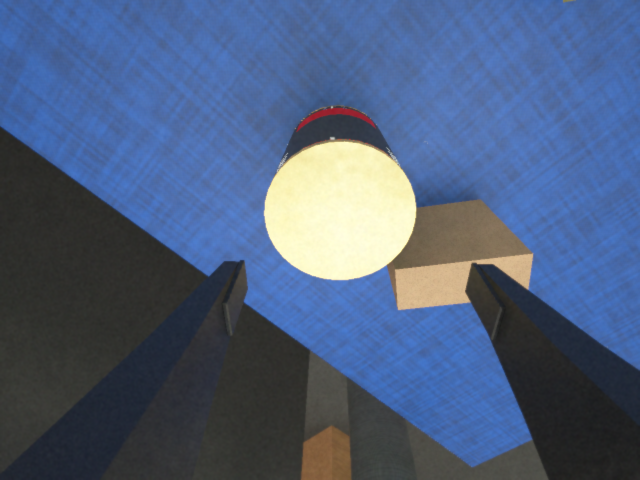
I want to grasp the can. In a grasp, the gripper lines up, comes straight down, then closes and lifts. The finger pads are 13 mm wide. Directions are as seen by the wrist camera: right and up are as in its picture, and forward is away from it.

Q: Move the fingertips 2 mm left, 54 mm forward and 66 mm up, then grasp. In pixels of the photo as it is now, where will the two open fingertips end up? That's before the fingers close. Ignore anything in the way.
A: (264, 135) and (420, 136)

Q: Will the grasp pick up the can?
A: No.
